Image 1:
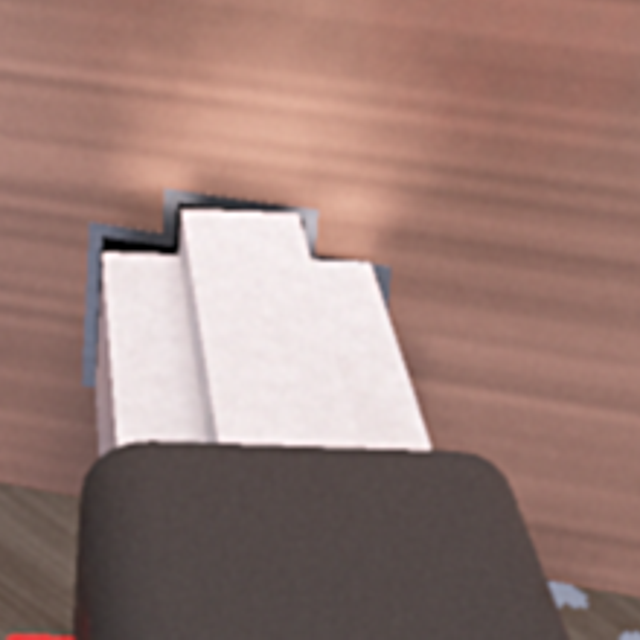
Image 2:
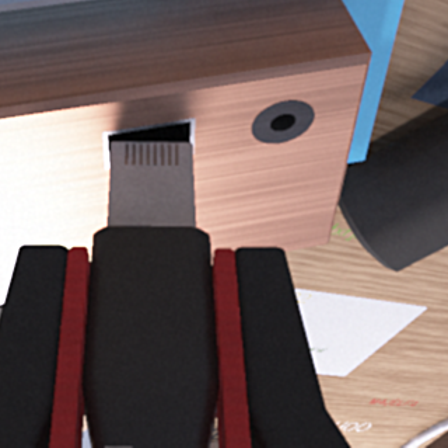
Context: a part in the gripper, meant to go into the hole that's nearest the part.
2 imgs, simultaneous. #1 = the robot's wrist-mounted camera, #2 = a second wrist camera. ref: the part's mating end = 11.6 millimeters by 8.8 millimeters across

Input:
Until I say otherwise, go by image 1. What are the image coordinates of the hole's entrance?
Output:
(232, 326)

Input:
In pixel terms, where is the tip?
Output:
(230, 322)

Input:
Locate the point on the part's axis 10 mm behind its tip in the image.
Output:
(263, 498)

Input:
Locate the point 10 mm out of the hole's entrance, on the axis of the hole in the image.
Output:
(214, 496)

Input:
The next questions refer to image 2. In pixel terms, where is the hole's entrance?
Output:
(149, 143)

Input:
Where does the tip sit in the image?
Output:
(151, 155)

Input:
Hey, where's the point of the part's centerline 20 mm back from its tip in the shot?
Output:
(151, 293)

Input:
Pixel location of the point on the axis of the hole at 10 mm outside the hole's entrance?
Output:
(163, 204)

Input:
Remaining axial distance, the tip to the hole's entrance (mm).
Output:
1.2 mm

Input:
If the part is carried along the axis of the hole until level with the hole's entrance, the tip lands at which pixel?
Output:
(150, 148)

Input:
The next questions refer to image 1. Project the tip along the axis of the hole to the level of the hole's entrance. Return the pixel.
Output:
(232, 303)

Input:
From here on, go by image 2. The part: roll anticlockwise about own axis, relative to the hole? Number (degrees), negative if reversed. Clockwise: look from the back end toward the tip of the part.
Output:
-1

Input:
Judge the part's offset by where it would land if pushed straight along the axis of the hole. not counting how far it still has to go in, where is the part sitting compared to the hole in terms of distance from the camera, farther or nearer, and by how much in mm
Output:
farther, 1.1 mm

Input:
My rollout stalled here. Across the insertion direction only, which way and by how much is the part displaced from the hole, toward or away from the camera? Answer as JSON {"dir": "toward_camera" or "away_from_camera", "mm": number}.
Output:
{"dir": "away_from_camera", "mm": 1.1}

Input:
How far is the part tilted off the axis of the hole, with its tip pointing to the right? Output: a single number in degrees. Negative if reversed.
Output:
11
